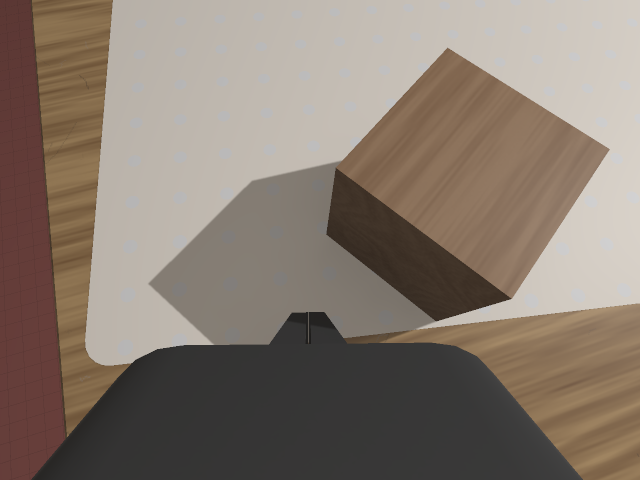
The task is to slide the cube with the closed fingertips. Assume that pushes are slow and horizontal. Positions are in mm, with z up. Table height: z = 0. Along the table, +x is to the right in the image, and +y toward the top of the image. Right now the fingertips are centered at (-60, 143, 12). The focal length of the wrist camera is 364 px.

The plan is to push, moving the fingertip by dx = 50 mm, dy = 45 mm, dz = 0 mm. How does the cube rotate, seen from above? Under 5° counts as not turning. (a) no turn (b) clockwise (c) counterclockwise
a

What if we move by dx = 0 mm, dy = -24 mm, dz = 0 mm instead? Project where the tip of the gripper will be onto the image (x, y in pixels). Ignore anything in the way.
(307, 386)

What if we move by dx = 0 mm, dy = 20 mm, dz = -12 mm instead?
(308, 280)
